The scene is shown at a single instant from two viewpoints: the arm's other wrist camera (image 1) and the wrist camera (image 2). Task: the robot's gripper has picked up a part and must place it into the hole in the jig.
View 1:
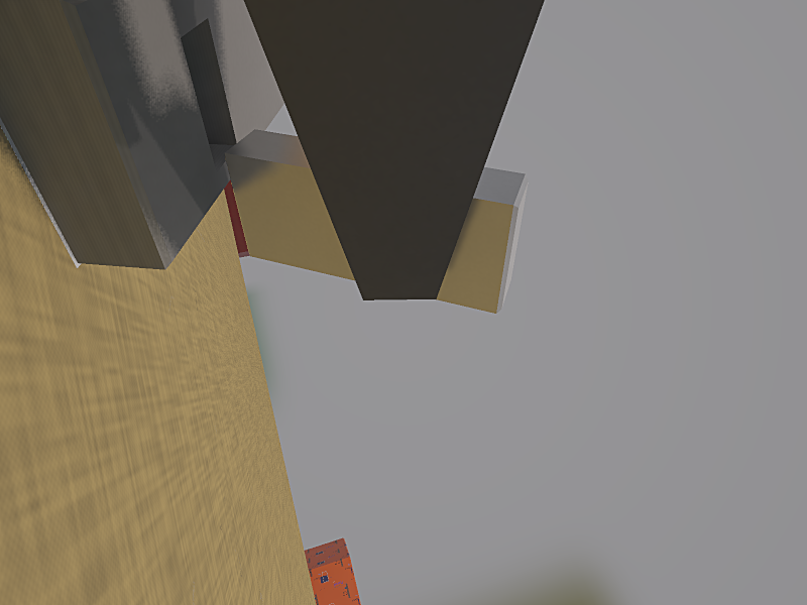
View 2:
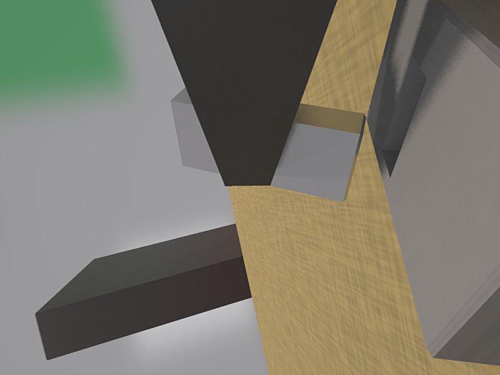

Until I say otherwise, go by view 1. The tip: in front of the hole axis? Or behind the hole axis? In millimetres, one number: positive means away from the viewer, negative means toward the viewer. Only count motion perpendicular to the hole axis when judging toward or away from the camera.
2

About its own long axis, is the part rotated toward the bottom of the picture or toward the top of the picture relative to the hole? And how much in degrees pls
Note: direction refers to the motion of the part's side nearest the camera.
0°

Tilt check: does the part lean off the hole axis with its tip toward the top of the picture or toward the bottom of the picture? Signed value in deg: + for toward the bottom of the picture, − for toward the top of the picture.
-6

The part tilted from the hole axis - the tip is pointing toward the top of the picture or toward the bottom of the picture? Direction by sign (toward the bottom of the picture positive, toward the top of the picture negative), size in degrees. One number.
-6

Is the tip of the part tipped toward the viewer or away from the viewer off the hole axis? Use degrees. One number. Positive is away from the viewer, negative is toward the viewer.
11

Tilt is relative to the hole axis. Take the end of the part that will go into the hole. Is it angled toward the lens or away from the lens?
Away from the lens

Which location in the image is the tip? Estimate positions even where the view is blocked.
(249, 194)

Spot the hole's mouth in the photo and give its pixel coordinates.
(212, 98)

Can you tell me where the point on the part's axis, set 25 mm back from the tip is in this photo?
(368, 218)

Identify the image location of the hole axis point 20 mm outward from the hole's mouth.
(319, 103)

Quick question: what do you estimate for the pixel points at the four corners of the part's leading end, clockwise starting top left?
(224, 154), (250, 134), (269, 227), (248, 250)

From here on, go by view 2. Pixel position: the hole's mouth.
(400, 120)

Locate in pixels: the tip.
(355, 160)

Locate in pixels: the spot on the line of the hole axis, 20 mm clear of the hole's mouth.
(308, 115)

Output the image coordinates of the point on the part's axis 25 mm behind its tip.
(266, 143)

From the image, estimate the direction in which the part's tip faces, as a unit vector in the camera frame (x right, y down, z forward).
[0.94, 0.22, -0.25]

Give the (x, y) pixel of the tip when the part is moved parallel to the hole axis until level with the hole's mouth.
(377, 161)

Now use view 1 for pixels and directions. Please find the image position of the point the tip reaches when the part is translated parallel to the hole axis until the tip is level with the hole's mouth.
(221, 193)
